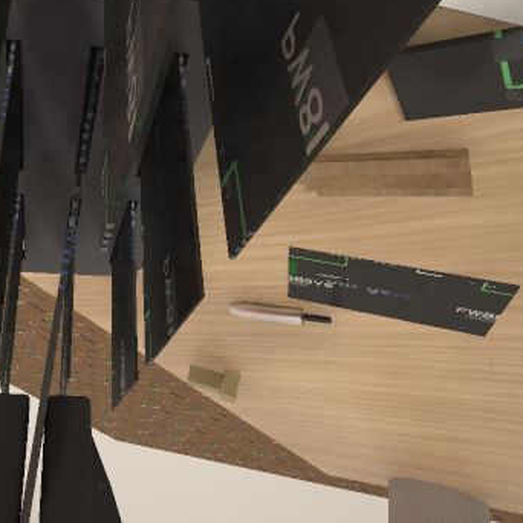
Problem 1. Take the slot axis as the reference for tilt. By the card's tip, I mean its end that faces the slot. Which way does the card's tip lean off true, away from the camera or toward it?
Away

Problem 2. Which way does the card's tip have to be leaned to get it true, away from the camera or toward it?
Toward

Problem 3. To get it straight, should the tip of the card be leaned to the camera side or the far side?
Lean it 6° to the camera side.

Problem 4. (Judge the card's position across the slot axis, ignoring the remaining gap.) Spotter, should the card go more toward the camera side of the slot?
No

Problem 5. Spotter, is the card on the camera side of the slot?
Yes

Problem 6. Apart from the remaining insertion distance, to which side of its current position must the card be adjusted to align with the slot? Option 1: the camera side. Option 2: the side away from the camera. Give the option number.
2

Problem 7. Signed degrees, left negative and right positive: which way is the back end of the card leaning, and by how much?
-6°
